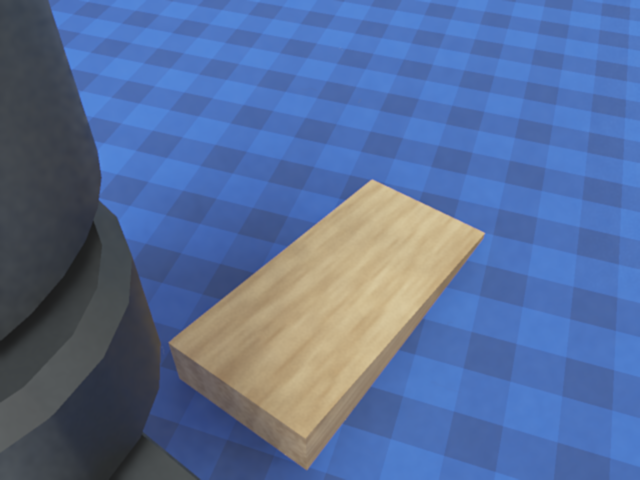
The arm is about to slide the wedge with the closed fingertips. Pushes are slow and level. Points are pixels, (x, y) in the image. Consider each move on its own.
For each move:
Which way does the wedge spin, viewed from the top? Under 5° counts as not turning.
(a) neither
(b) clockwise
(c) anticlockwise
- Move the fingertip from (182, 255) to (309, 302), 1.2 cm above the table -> a
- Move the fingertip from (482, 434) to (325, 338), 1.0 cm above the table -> b
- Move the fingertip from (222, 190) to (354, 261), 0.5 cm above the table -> b
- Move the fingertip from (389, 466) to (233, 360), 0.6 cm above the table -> b
